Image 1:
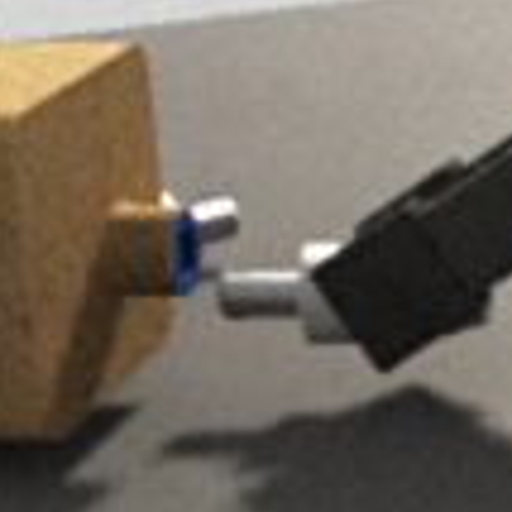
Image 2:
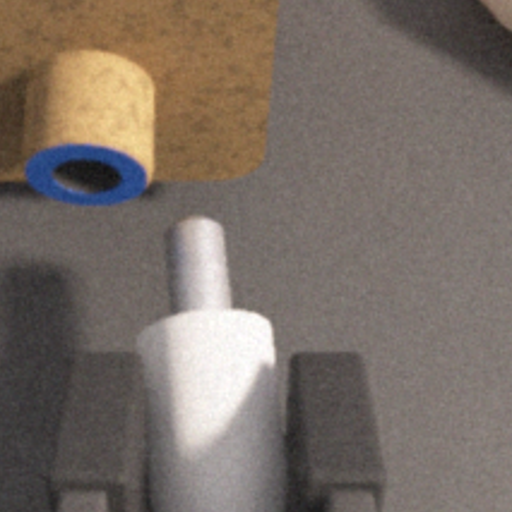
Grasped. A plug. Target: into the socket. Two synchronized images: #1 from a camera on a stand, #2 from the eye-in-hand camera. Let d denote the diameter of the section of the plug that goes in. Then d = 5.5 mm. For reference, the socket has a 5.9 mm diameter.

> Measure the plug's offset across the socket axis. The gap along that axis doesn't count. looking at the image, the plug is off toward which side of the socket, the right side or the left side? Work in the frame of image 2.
the right side
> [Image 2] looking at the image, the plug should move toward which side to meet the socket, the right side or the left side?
the left side
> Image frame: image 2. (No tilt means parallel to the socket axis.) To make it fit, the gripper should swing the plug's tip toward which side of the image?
Right
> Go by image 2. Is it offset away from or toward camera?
Away
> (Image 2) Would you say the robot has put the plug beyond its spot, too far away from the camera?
Yes
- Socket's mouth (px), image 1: (186, 251)
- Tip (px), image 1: (220, 297)
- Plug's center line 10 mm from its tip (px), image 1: (301, 295)
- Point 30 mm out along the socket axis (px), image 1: (434, 252)
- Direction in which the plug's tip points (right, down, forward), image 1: [-1.00, 0.02, 0.08]
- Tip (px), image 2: (192, 225)
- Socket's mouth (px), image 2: (87, 176)
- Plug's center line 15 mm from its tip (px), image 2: (208, 378)
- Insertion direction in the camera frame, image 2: [0.00, -0.96, 0.28]
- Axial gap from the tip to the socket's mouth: 0 mm
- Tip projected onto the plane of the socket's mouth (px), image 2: (192, 222)
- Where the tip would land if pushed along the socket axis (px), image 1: (217, 297)
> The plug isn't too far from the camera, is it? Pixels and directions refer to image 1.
Yes, it is.
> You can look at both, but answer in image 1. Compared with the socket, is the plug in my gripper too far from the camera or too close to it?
It's too far from the camera.
